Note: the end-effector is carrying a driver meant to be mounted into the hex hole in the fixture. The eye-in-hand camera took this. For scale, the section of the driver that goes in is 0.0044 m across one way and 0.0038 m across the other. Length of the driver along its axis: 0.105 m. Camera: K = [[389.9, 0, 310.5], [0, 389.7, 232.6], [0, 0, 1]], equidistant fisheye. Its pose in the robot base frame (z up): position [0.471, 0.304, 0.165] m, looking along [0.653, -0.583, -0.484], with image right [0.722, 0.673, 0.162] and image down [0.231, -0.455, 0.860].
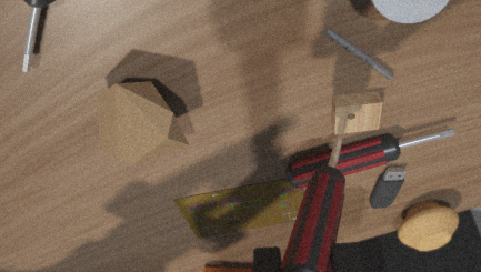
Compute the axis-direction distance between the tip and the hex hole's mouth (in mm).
3 mm

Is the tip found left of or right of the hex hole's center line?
left

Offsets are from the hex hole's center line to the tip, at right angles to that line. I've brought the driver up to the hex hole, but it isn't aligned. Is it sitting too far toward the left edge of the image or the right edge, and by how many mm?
The left edge, 10 mm

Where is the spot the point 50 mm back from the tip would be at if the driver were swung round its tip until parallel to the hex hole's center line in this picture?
[360, 218]

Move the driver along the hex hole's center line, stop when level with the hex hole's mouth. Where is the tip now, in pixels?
[337, 137]

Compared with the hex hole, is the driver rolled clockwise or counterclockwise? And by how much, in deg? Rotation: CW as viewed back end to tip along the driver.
Unclear from this view: somewhere between 29 degrees clockwise and 15 degrees counterclockwise. I'd look again from closer, or from another side.

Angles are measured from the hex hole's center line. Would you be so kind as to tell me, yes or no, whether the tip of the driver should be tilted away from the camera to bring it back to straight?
No

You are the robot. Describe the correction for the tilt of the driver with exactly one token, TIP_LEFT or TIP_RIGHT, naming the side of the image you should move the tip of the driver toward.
TIP_LEFT

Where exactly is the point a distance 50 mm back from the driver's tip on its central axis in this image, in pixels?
[325, 194]

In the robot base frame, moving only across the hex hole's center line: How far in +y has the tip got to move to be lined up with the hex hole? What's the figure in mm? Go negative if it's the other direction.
15

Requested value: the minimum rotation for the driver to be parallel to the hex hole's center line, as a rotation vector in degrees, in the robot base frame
[0, 27, 0]

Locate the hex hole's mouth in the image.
[351, 116]

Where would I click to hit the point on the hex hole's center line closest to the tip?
[352, 120]

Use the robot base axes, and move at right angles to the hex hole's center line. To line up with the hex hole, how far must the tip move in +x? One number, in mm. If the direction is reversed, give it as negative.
-5

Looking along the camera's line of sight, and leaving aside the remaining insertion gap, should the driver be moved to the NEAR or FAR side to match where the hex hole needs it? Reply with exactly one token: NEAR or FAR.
NEAR

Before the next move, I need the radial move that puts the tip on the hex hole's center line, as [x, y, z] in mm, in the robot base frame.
[-5.4, 15.4, 0.0]

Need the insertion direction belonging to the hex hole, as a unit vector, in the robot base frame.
[0.00, 0.00, -1.00]
